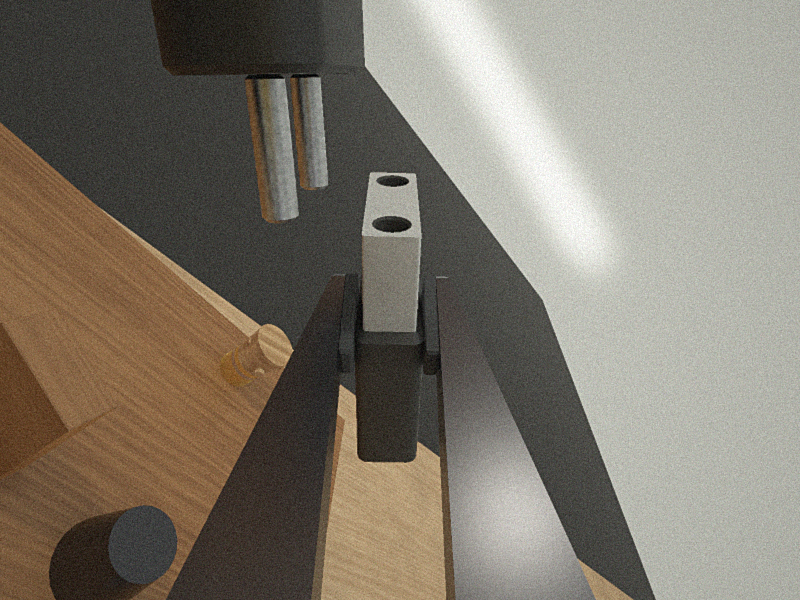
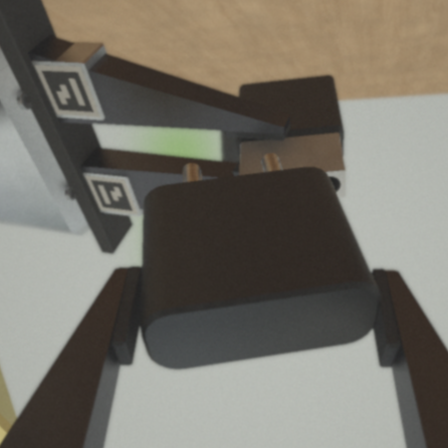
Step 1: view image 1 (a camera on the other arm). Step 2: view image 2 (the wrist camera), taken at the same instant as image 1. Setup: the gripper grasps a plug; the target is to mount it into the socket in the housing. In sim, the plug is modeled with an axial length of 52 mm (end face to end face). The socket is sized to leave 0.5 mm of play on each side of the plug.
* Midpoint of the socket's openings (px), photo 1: (392, 200)
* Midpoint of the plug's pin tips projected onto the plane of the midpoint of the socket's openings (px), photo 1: (302, 235)
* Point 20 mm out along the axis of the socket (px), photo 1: (395, 72)
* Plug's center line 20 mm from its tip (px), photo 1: (284, 41)
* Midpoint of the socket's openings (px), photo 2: (292, 188)

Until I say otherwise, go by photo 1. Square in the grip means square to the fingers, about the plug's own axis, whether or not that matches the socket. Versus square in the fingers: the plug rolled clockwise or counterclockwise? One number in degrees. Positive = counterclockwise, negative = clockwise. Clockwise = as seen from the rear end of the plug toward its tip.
+3.6
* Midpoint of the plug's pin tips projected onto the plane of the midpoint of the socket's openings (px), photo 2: (231, 152)
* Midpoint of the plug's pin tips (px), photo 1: (299, 201)
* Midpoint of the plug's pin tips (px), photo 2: (230, 165)
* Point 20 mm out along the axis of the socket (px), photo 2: (296, 241)

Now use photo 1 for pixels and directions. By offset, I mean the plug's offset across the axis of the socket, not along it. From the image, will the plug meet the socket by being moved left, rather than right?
No

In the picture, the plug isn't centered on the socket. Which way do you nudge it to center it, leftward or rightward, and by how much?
Rightward, 14 mm

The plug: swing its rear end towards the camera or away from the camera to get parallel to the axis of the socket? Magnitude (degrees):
Towards, 9.3°

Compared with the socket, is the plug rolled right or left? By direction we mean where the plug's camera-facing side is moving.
Left

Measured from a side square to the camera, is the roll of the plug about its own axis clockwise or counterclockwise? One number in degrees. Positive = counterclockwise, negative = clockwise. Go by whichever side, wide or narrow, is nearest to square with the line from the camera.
-15.0

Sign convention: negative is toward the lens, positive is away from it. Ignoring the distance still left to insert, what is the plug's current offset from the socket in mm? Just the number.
-13

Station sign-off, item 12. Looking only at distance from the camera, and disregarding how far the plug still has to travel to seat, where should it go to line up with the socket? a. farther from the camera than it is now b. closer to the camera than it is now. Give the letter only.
a
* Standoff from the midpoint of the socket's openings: 0.5 cm

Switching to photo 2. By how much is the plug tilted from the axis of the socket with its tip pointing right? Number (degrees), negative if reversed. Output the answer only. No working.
-8.7

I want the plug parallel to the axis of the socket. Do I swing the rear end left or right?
Left
